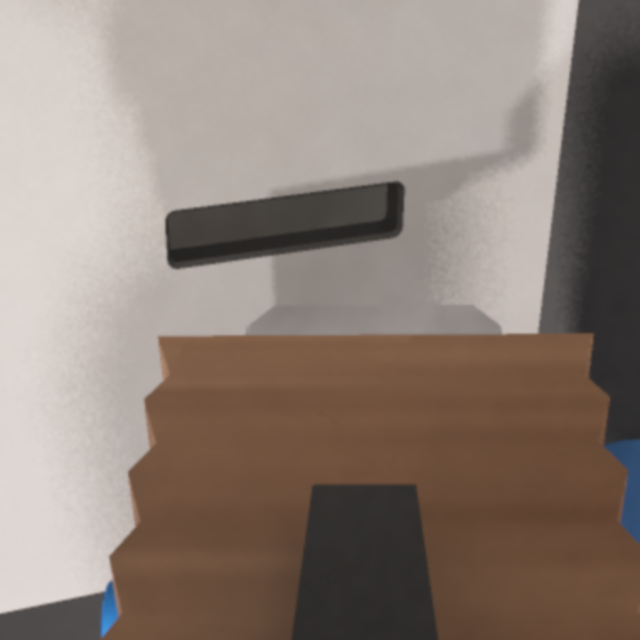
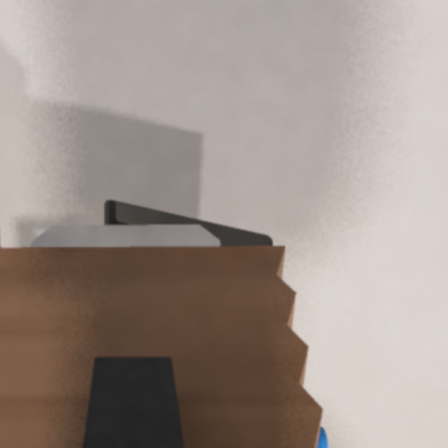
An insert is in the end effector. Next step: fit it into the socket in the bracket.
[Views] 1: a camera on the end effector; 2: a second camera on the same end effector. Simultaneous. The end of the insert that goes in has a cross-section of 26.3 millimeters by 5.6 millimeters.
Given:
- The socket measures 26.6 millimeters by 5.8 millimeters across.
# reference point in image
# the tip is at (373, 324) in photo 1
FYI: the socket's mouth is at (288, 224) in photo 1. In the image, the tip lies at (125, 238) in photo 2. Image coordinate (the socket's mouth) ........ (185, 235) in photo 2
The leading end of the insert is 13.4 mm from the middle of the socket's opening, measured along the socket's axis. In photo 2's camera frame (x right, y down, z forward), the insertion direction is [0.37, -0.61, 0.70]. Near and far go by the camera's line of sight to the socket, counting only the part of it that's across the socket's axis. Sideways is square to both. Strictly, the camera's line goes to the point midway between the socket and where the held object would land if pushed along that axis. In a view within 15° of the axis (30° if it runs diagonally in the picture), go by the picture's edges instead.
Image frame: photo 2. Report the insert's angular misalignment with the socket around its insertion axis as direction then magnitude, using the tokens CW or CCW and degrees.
CCW 2
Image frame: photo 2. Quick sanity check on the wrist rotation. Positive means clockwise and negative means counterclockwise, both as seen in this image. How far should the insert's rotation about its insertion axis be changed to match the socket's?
2°
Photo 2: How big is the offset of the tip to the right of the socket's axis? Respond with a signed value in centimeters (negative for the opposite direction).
-0.7
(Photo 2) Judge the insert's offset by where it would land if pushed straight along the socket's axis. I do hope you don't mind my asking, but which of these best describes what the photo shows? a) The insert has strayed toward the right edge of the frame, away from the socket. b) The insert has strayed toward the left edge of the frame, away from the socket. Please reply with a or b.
b
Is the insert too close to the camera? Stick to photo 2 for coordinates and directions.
Yes.
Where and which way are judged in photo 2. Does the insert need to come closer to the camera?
No.
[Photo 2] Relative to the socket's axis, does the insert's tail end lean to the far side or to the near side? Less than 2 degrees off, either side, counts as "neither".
near side
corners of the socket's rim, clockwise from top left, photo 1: (169, 215), (400, 184), (398, 233), (172, 265)
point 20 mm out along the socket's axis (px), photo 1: (352, 306)
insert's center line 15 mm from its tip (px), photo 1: (374, 403)
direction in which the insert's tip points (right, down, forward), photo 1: [0.01, -0.63, 0.78]
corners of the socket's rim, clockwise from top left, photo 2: (107, 201), (270, 238), (265, 270), (106, 232)
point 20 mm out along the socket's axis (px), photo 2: (140, 306)
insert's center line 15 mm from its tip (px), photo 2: (125, 297)
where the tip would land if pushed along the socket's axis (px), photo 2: (157, 194)
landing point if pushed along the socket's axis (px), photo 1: (330, 269)
